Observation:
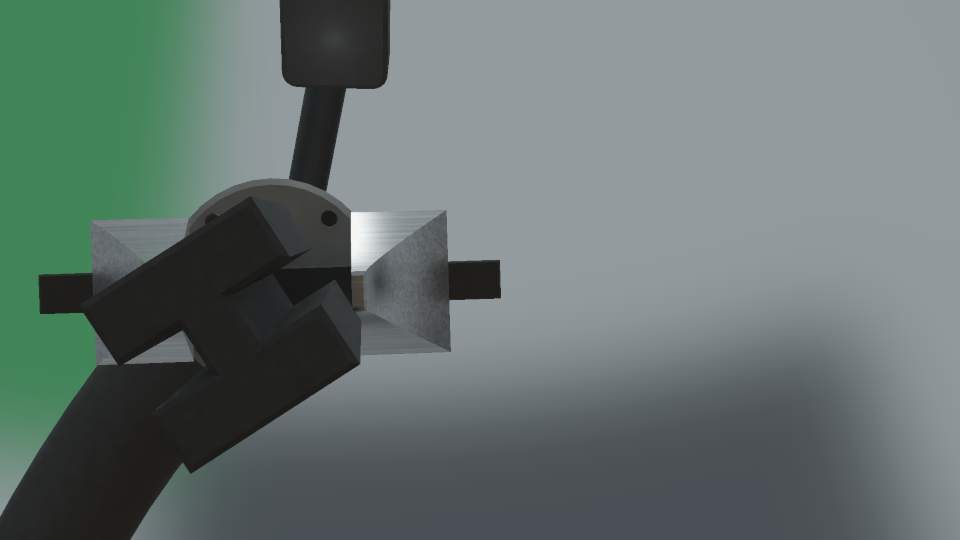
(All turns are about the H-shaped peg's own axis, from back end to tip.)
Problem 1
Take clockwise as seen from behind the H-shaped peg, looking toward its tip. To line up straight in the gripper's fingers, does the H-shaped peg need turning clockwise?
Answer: no
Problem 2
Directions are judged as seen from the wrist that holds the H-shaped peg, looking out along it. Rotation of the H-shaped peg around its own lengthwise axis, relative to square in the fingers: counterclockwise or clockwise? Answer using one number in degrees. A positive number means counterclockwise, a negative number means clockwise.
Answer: -31.0
